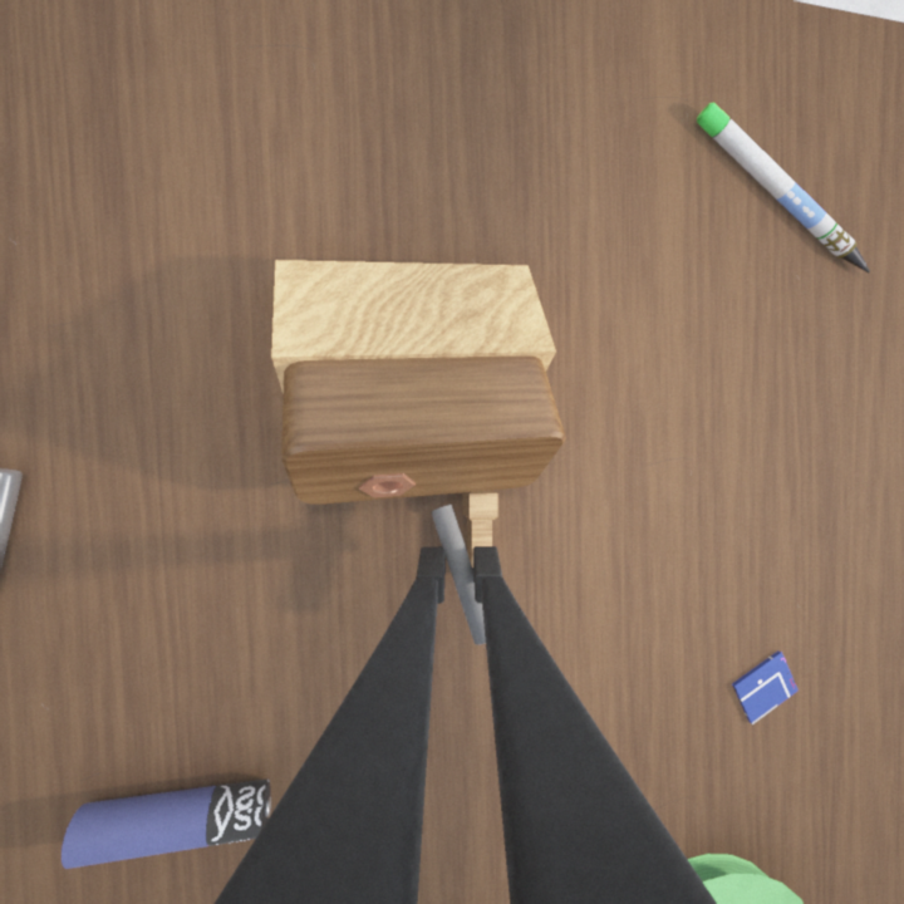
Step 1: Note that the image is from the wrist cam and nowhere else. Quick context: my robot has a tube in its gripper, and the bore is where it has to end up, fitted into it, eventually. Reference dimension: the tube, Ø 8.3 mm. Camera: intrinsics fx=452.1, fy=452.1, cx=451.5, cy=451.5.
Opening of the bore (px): (387, 487)
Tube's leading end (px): (441, 508)
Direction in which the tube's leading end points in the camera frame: [-0.32, -0.93, 0.17]
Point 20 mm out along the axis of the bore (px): (392, 541)
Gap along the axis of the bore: 4 mm
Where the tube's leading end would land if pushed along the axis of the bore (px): (439, 498)

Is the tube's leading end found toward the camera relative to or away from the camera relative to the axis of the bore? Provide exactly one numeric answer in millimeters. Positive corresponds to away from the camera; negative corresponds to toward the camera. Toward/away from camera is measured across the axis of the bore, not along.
17

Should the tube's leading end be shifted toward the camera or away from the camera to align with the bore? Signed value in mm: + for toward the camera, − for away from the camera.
17

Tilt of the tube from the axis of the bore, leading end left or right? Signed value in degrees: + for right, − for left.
-11

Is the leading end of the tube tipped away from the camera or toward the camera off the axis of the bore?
Toward

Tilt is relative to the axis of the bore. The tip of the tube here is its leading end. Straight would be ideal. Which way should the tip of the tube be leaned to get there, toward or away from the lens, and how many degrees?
Away from the lens, 16°

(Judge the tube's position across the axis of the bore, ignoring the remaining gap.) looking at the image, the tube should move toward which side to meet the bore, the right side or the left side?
the left side
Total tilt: 19°
